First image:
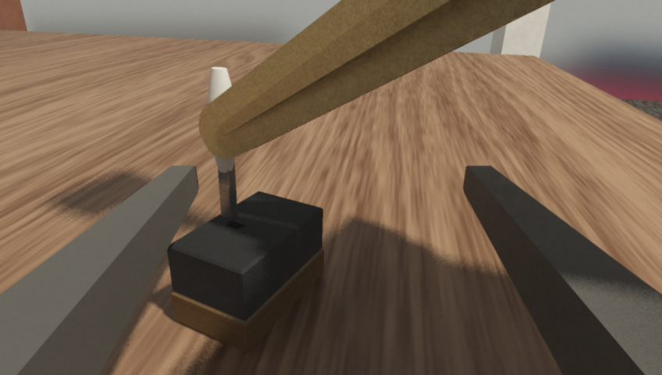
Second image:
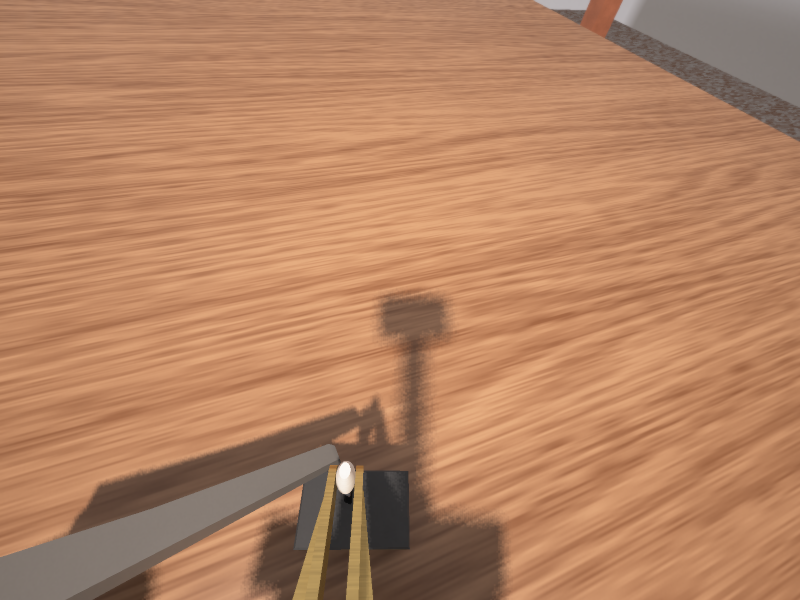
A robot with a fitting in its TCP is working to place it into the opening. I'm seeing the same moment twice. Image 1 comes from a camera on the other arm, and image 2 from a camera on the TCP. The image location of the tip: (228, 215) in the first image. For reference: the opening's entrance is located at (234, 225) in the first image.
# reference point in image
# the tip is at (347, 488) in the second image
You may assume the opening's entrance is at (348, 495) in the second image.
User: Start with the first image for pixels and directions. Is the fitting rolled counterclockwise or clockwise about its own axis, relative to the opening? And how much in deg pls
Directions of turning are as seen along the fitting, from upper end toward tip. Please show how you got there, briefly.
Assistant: Across its tip, its midline runs from (221, 213) to (235, 217)
Matched to the opening, that would run from (221, 213) to (235, 217)
So it's rolled about 0°
Answer: 0°
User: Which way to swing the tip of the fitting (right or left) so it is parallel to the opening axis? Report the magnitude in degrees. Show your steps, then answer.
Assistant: Tip at (228, 215)
30 mm back along its center line: (222, 120)
If it were straight, that would be at (221, 120)
The difference has a component of 1.0 px right
At about 3.68 px/mm, that's 1.0 / 3.68 = 0.3 mm
Its upper end leans asin(0.3 / 30) = 1° that way, so its tip points left
Answer: Right, 1°
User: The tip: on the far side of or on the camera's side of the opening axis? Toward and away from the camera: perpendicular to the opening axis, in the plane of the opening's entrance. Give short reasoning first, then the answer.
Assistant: Tip at (228, 215), opening at (234, 225)
Gap along the axis ≈ 2.9 mm
Pushed straight in, it lands at (229, 223)
Its miss has a component of 1.6 px away from the camera
Scale that way ≈ 1.56 px/mm
Offset = 1.6 / 1.56 = 1.0 mm
Answer: Far side
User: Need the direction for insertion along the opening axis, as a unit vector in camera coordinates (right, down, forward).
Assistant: [-0.03, 0.91, 0.41]
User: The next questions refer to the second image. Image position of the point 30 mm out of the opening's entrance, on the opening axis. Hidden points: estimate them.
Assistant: (345, 485)
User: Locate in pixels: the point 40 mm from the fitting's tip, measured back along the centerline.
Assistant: (345, 472)
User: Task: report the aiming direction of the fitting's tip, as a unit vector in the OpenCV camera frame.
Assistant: [-0.11, 0.59, 0.80]
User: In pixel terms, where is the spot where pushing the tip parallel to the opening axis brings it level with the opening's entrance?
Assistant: (347, 489)
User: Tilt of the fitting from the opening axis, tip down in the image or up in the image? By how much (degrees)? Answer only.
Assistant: 0°
